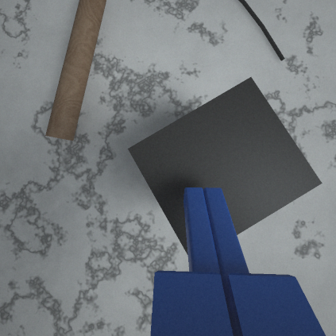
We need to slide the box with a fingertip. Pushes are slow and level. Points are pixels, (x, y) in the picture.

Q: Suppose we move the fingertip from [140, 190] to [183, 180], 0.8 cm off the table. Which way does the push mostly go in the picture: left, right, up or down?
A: right

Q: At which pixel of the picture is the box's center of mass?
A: [205, 163]

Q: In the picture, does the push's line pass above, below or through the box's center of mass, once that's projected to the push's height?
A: Below it

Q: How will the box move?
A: It slides, and turns counterclockwise by about 15° (seen from above).
